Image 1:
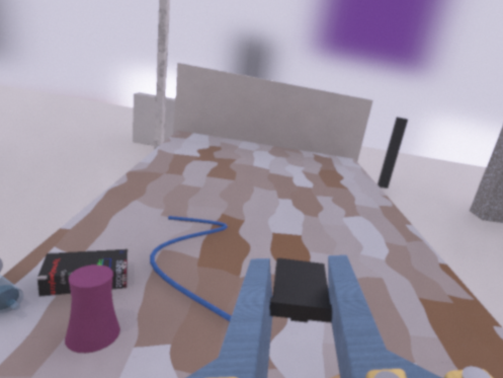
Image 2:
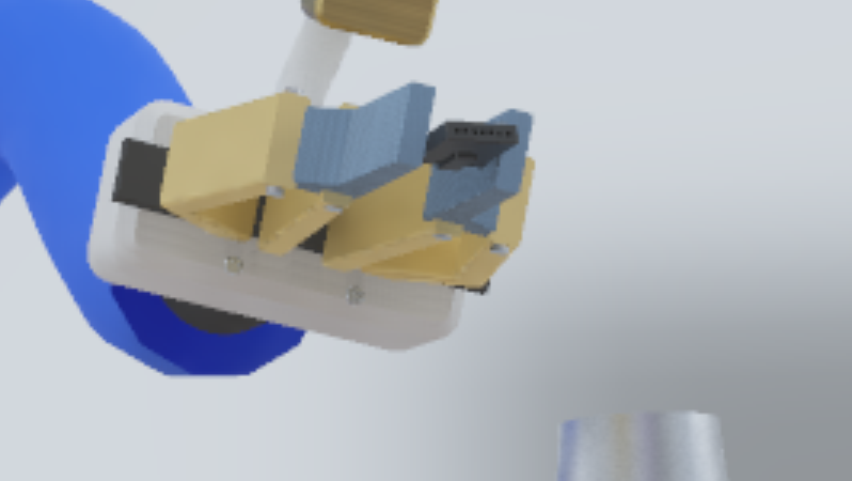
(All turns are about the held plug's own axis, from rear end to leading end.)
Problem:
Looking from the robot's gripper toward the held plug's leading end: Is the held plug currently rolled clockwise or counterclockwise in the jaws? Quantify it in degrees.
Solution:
Clockwise, 10.7°

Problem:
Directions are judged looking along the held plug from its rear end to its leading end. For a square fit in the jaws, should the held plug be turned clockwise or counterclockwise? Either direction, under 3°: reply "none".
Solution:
Counterclockwise

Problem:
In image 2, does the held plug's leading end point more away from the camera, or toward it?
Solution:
Toward

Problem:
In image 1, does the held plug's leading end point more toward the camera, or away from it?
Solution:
Away
